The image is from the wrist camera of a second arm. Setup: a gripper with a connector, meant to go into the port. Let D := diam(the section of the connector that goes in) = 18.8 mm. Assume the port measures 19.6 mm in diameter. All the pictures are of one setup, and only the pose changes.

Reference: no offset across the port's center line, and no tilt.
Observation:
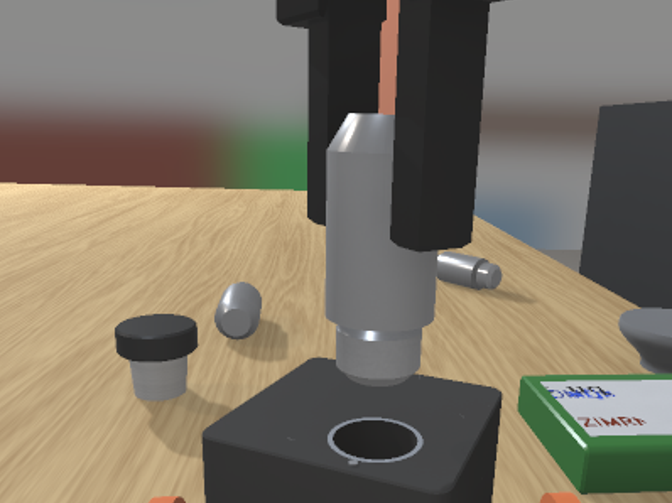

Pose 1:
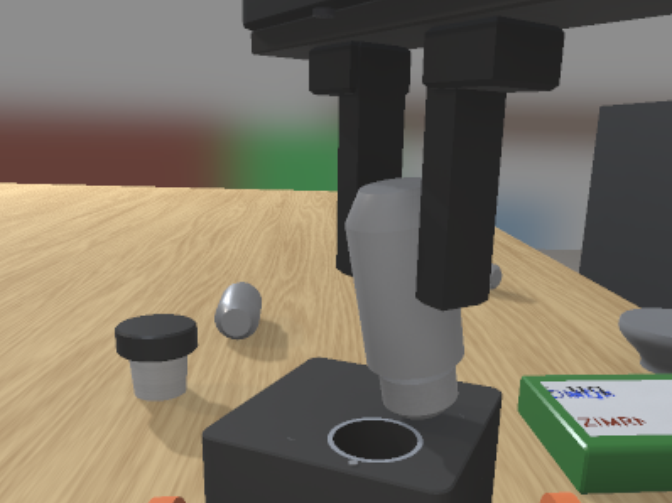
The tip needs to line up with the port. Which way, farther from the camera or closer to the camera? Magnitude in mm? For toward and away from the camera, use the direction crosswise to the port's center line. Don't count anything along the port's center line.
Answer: closer, 14.3 mm
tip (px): (421, 405)
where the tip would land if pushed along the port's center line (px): (420, 414)
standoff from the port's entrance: 2.6 mm
